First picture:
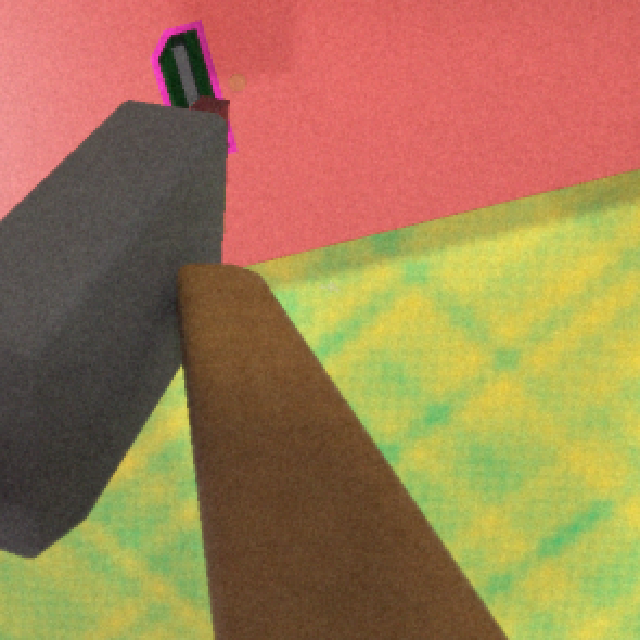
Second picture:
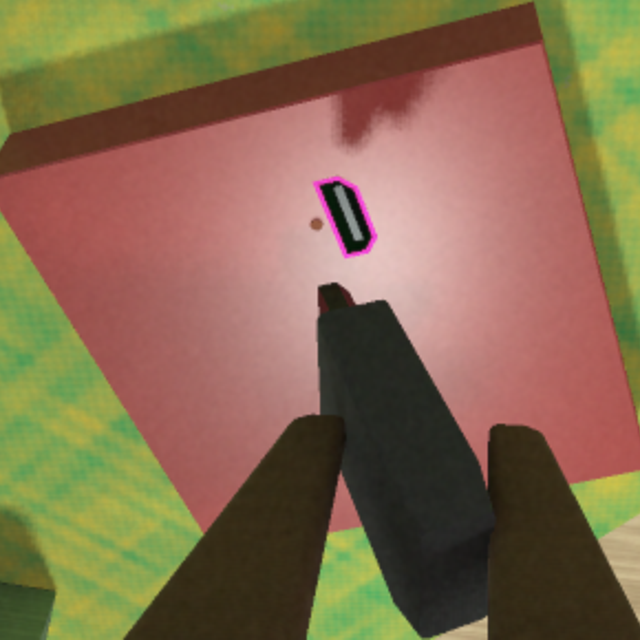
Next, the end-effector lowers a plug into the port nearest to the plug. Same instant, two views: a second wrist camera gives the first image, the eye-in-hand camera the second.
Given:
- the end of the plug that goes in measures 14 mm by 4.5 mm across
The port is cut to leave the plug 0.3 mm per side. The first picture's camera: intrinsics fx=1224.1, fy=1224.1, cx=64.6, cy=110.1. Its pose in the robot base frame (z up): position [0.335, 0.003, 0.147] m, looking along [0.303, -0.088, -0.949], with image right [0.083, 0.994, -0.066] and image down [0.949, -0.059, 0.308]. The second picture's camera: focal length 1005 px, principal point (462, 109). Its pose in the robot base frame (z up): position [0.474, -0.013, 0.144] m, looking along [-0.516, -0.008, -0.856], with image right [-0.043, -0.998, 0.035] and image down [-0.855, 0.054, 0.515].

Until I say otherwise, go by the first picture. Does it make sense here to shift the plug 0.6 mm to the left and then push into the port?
No. Swing the plug's rear end 21° to the right and 2° toward the viewer, pivoting on its tip. Roll it 17° anticlockwise, as seen from its rear end. Then make that move, and push it straight in.
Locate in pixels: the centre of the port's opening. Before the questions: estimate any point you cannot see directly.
(191, 94)
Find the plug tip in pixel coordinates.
(204, 163)
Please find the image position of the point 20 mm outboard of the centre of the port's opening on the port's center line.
(197, 154)
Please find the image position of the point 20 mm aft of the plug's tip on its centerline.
(126, 262)
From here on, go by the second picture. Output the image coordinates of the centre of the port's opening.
(348, 216)
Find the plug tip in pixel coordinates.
(334, 322)
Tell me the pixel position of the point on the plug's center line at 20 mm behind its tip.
(379, 416)
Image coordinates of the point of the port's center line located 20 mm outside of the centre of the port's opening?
(339, 300)
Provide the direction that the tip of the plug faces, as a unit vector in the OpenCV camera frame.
[-0.39, -0.41, 0.83]
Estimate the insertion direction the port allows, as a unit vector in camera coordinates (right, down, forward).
[-0.03, -0.52, 0.86]
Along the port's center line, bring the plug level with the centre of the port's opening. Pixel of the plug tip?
(345, 219)
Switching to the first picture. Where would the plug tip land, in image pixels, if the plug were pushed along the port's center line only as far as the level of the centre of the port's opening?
(195, 89)
